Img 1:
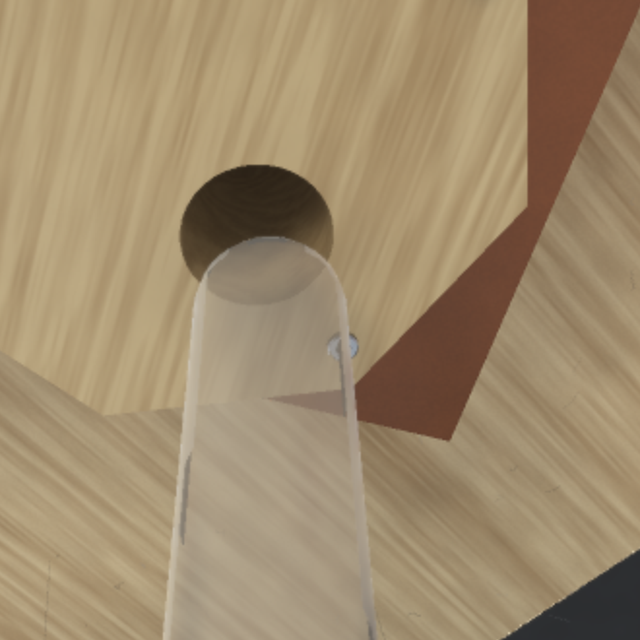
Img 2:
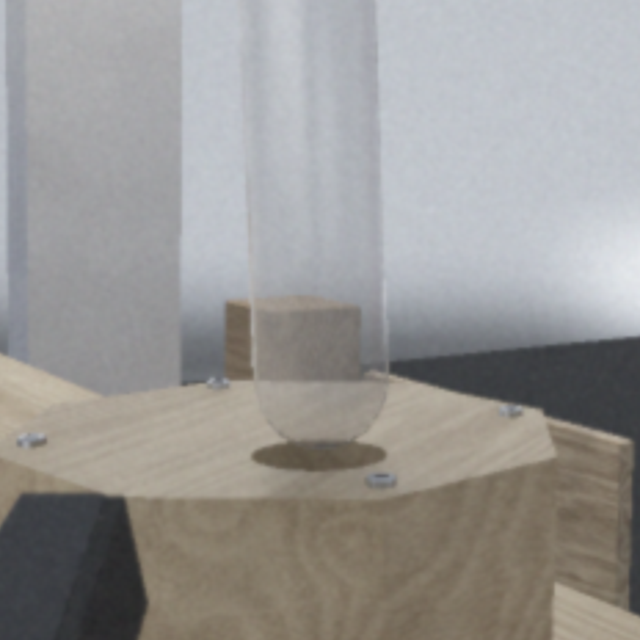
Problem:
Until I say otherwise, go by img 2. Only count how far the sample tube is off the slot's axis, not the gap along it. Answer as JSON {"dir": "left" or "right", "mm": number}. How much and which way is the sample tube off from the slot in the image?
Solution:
{"dir": "right", "mm": 0.8}
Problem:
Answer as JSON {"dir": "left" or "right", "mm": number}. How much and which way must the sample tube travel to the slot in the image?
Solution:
{"dir": "left", "mm": 0.8}
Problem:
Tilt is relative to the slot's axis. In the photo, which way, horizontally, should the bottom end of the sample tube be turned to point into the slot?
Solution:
Left
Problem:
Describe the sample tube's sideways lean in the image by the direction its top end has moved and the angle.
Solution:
Left, 3°
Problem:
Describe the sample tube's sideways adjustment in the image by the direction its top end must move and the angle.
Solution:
Right, 3°
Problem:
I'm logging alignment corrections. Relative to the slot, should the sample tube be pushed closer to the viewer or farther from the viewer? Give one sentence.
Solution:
It should be pushed farther from the viewer.
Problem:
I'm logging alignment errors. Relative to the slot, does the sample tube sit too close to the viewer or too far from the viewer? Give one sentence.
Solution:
It sits too close to the viewer.
